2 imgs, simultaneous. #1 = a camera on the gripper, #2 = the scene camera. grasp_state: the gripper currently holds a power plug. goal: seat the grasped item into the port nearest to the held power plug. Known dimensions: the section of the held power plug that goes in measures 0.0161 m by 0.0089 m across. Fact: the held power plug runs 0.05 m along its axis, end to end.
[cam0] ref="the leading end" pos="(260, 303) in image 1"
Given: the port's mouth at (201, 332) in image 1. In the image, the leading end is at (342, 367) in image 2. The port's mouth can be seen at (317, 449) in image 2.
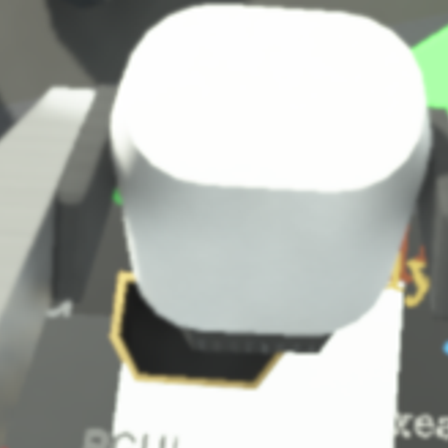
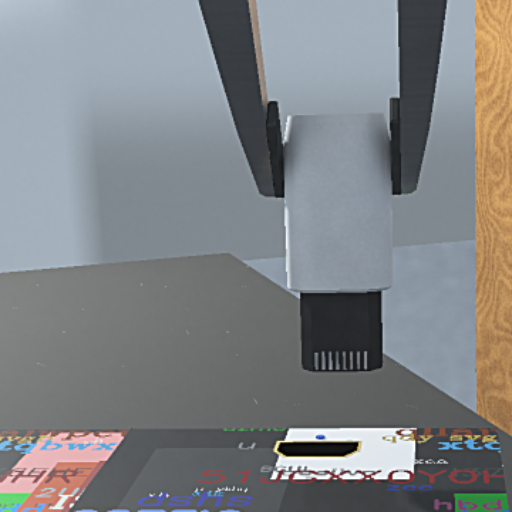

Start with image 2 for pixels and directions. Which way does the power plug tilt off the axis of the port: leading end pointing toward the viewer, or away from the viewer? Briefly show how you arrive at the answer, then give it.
Leading end at (342, 367)
30 mm back along its center line: (338, 217)
If it were straight, that would be at (337, 218)
The difference has a component of 2.0 px away from the viewer
At about 0.77 px/mm, that's 2.0 / 0.77 = 2.6 mm
Its back end leans asin(2.6 / 30) = 5° that way, so its leading end points toward the viewer
Answer: toward
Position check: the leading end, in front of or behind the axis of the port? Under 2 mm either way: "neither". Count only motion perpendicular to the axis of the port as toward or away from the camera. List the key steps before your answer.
Leading end at (342, 367), port at (317, 449)
Gap along the axis ≈ 17.1 mm
Pushed straight in, it lands at (344, 449)
Its miss has a component of 0.5 px toward the viewer
Scale that way ≈ 1.6 px/mm
Offset = 0.5 / 1.6 = 0.3 mm
Answer: neither
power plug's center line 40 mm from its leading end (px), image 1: (271, 150)
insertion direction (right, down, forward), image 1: [-0.12, 0.41, 0.91]
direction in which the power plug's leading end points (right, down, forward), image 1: [-0.13, 0.48, 0.87]
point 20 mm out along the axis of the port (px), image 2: (313, 354)
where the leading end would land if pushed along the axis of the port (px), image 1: (257, 333)
